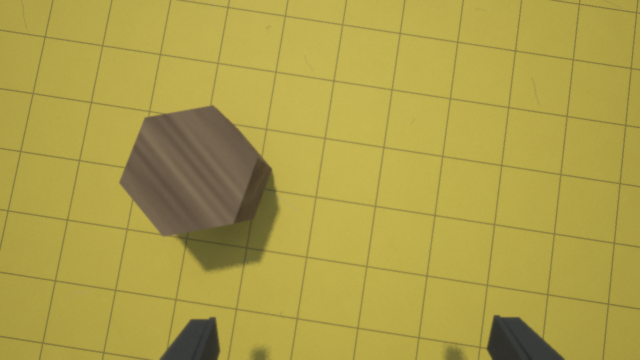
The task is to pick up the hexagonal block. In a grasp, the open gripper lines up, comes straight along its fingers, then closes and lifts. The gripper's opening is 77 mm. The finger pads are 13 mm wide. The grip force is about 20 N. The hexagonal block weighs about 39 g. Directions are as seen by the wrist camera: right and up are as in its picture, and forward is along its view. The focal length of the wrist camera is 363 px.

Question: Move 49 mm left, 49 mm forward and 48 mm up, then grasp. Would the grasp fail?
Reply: No

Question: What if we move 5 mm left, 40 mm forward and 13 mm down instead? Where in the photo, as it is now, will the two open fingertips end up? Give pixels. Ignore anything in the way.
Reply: [233, 324] and [428, 323]

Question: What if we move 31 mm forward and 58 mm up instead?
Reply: [242, 141] and [450, 140]
